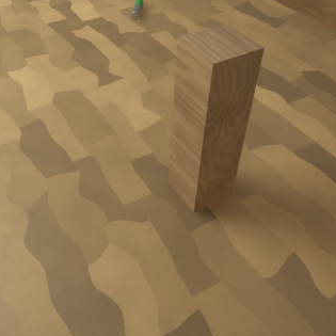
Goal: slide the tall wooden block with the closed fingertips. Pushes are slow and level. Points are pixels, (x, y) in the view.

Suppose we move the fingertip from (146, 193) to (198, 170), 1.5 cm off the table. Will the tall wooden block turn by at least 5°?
Yes
